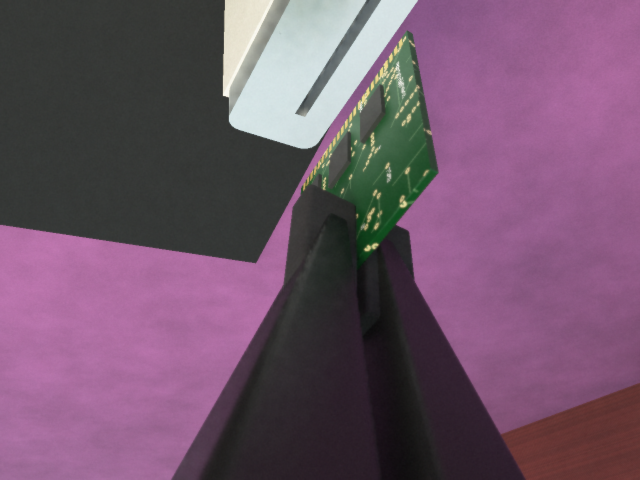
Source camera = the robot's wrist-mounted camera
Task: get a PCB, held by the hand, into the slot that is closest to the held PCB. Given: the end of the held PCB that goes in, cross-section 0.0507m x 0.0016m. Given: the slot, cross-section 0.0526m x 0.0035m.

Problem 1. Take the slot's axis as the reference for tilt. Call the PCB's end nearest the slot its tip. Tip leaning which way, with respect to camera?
Away from the camera.
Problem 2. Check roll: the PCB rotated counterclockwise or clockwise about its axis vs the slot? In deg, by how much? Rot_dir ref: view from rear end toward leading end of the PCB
2° clockwise
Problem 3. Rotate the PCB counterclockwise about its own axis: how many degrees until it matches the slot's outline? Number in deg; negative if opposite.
2
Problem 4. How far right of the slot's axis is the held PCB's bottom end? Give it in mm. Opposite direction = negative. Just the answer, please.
0.2
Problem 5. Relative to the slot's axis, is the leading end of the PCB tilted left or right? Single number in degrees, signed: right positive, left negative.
4
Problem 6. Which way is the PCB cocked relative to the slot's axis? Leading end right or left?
right
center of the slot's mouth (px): [341, 50]
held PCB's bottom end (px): [352, 116]
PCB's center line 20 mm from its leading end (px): [352, 159]
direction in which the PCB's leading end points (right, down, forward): [0.04, -0.64, 0.77]
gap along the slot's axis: 26.0 mm
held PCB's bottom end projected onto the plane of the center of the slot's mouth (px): [342, 50]
